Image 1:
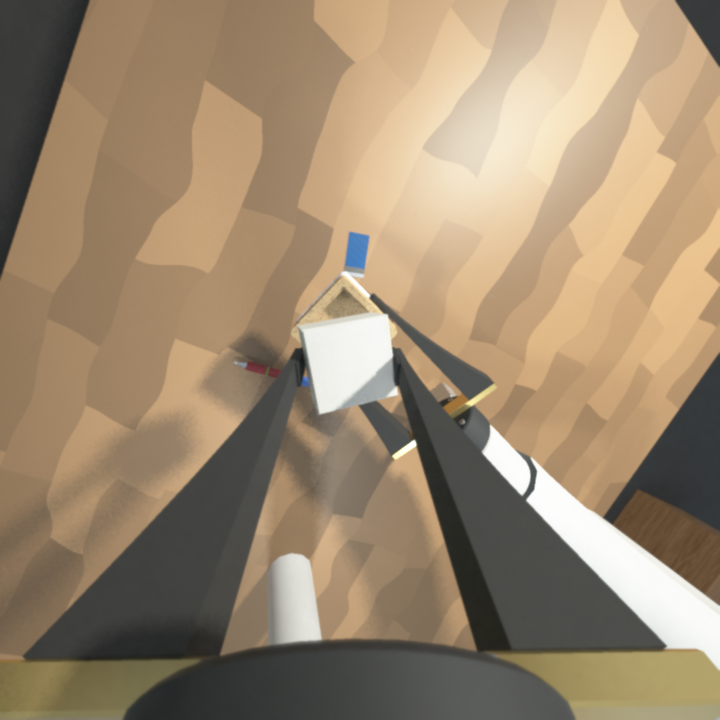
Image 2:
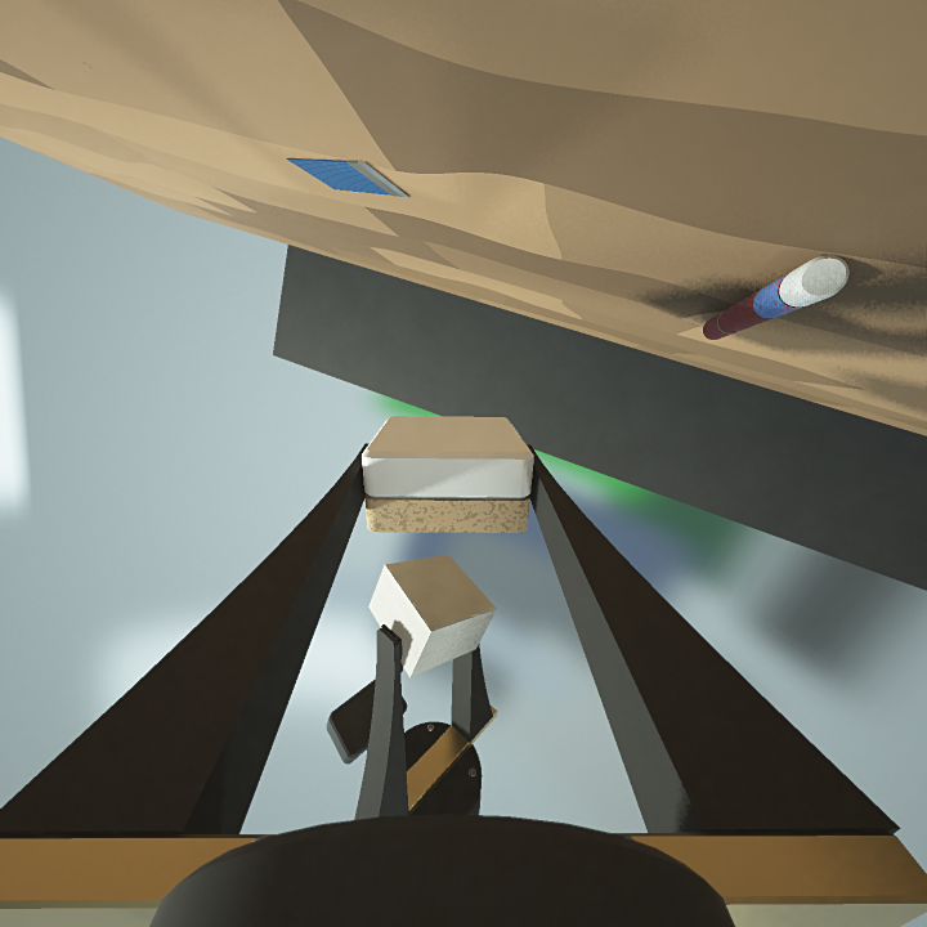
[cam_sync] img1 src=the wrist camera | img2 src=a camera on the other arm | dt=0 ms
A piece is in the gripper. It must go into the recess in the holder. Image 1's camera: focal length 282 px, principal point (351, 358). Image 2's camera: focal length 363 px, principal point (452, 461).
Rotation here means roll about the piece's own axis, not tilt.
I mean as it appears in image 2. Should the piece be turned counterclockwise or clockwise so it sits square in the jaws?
Counterclockwise
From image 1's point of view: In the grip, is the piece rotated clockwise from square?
No
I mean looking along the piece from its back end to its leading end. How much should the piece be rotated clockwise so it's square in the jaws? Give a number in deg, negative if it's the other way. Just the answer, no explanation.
+9
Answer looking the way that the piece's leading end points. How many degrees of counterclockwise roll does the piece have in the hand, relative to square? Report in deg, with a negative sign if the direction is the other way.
+9
